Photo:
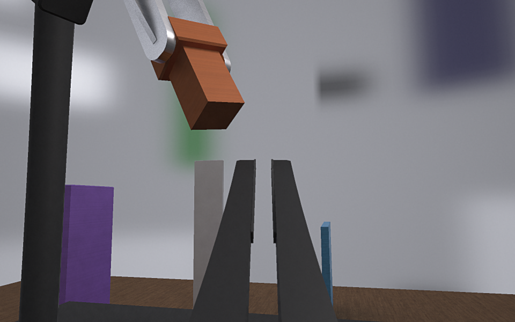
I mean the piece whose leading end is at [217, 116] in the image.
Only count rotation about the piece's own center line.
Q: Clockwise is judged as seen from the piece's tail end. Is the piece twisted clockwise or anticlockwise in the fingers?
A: clockwise
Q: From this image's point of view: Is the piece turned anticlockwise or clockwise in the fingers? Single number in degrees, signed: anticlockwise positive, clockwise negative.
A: 16
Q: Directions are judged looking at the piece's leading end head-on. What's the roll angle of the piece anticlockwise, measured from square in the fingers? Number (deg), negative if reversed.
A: 16
